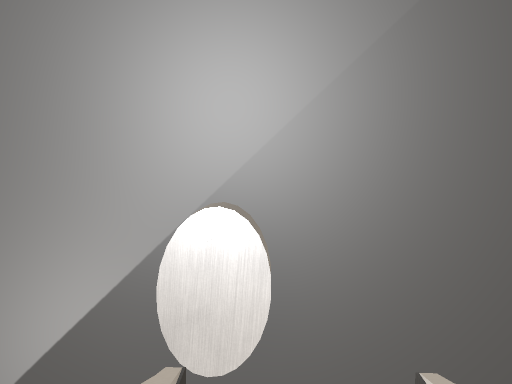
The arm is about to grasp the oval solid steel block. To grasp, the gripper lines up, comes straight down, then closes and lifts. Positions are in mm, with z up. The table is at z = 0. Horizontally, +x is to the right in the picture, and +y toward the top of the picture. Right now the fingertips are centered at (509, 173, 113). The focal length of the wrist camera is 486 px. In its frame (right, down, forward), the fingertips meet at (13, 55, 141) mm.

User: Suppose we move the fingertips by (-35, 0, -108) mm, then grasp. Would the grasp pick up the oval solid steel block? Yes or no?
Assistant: Yes

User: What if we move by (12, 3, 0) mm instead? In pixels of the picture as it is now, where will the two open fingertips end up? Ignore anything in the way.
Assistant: (226, 367) and (456, 372)

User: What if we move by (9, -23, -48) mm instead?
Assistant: (228, 379) and (398, 383)
